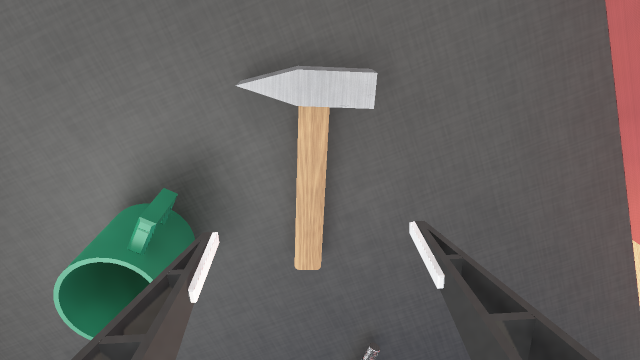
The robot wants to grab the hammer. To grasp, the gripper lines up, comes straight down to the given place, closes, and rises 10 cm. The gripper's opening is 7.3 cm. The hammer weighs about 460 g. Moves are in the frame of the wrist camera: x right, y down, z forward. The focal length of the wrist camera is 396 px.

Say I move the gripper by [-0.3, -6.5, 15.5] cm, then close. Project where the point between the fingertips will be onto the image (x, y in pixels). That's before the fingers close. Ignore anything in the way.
[313, 122]

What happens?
It's held firmly, and lifts cleanly.

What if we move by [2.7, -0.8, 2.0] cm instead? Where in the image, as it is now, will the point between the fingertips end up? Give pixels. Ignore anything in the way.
[377, 207]

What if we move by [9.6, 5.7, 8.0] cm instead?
[481, 311]
